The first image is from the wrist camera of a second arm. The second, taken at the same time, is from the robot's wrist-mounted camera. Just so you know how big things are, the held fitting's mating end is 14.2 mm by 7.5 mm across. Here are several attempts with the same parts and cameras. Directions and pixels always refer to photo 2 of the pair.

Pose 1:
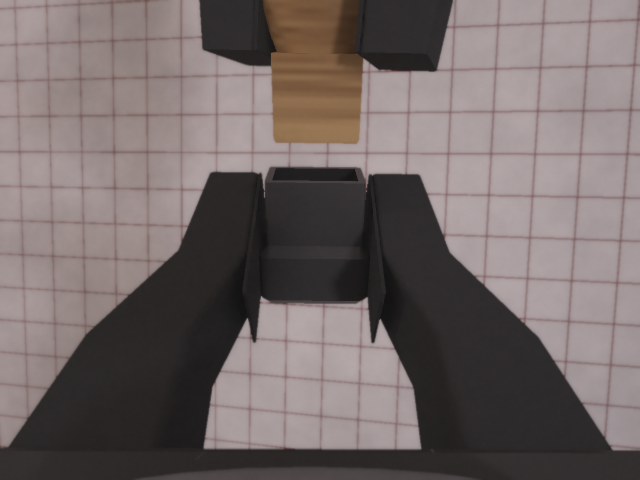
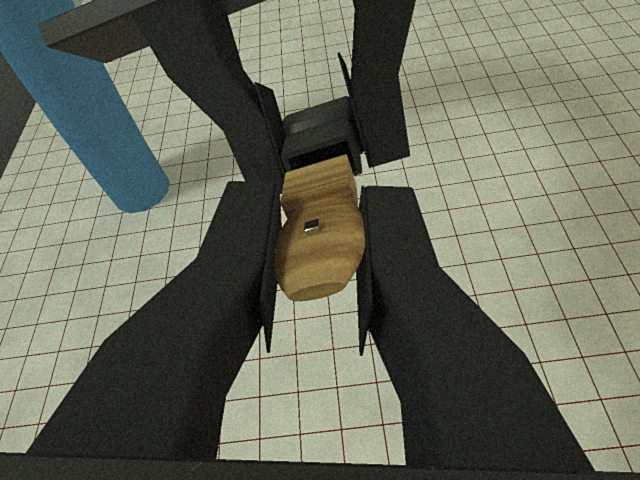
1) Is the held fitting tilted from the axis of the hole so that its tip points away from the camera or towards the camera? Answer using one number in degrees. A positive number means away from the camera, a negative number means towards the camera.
0
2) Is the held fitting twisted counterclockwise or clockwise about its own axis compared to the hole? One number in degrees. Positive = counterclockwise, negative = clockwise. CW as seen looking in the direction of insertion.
0
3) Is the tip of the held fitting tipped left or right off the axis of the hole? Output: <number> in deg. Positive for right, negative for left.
0
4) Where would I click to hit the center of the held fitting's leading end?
[321, 177]
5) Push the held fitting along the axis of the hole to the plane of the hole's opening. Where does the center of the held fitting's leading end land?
[321, 164]
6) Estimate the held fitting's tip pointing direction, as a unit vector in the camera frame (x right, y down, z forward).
[0.02, -0.59, 0.81]

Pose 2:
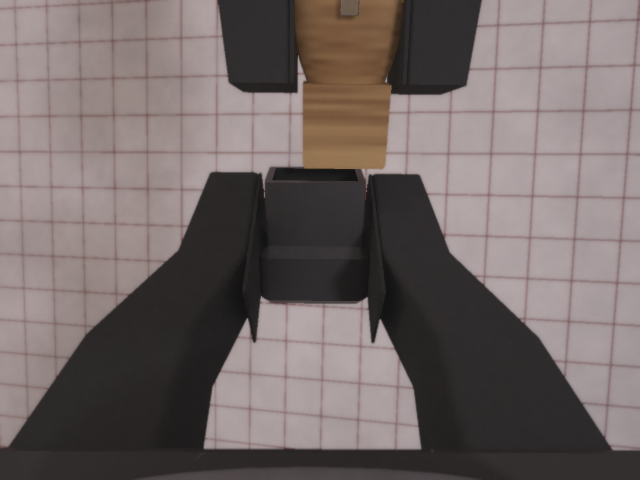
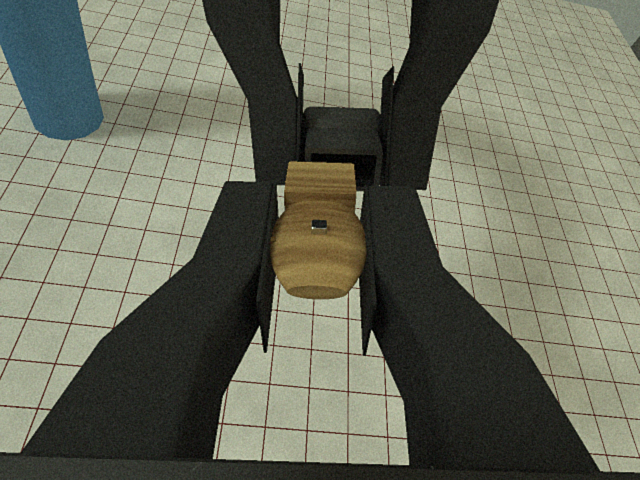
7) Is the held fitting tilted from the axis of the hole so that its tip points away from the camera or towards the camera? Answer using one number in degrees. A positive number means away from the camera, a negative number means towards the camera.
0
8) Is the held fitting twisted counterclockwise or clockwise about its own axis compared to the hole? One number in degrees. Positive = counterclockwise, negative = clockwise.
0
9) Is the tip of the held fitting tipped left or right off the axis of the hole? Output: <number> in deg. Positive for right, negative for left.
0
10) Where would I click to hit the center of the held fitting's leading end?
[320, 176]
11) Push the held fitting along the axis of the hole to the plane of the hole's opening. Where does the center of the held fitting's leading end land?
[320, 173]
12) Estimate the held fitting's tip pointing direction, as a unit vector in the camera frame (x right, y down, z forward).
[0.02, -0.59, 0.81]

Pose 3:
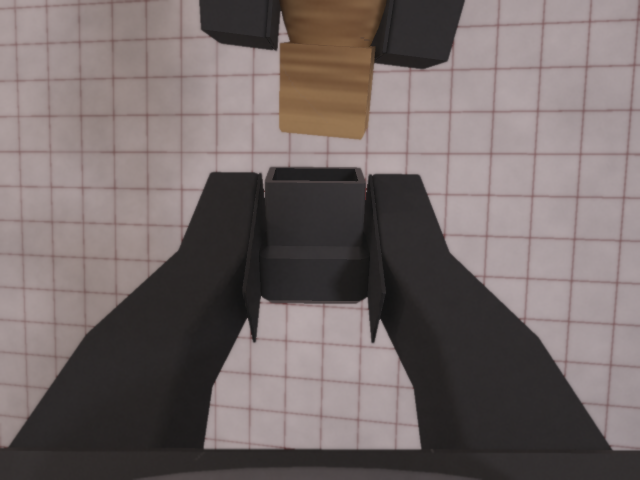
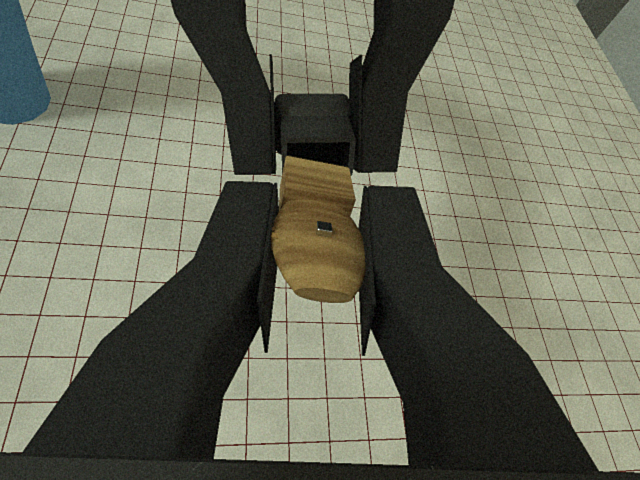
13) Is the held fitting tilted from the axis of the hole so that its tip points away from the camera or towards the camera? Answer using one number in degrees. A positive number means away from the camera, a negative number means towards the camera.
+3
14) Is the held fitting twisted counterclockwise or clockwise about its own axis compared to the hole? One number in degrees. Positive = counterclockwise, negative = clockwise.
-12
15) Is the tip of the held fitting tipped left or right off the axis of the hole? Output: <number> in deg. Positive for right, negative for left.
+2
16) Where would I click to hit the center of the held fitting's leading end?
[314, 175]
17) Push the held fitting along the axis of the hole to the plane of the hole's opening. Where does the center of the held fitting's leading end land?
[311, 158]
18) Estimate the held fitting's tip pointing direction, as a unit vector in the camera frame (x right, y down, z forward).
[-0.05, -0.61, 0.79]
